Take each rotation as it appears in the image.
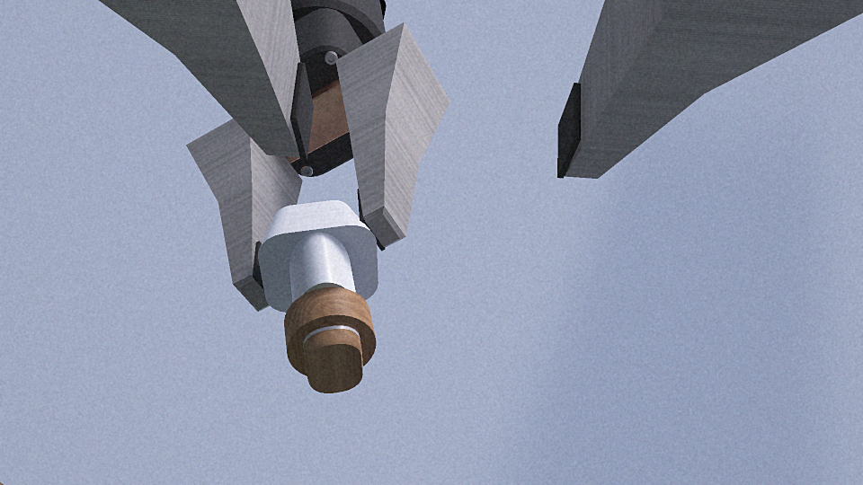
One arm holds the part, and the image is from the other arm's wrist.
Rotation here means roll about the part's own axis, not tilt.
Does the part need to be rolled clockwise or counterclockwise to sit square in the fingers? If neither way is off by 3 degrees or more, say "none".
counterclockwise
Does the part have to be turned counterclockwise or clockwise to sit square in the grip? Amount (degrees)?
counterclockwise, 28 degrees
